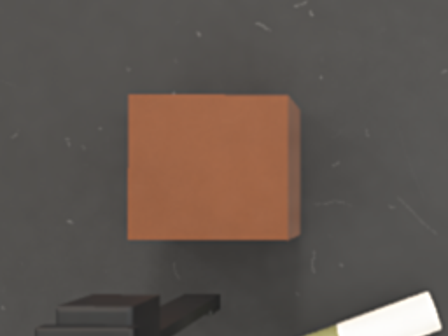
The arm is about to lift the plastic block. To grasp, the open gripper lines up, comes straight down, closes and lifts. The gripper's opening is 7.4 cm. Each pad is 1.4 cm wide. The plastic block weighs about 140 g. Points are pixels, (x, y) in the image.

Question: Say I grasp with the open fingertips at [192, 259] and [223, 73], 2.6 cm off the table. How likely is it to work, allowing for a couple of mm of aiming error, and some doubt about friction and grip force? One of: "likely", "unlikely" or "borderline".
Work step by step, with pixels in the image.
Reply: Way in: clear.
The fingers overlap it by 2.3 cm from their tips.
Width at the pads: 5.4 cm
Once gripped, the pads press on it about 10° from head-on.
Weight: about 140 g
Center of mass: [220, 170], 0.5 cm horizontally from the middle of where it's gripped
The pads can hold that.
Answer: likely
